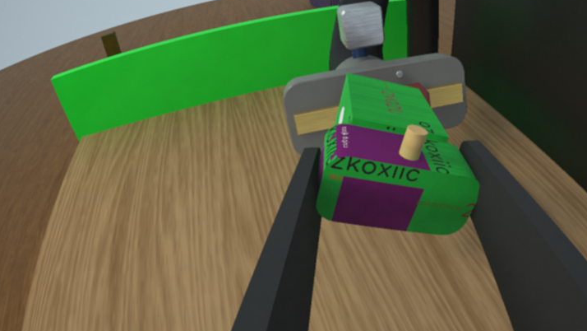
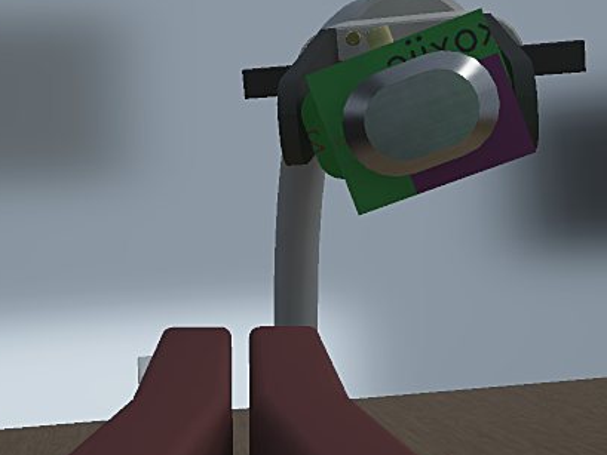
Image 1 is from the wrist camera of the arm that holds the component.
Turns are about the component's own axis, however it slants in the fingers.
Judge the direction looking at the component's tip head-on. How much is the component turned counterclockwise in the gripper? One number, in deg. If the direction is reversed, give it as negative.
+16.4
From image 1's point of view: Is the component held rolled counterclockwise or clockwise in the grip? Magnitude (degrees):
Clockwise, 16.4°
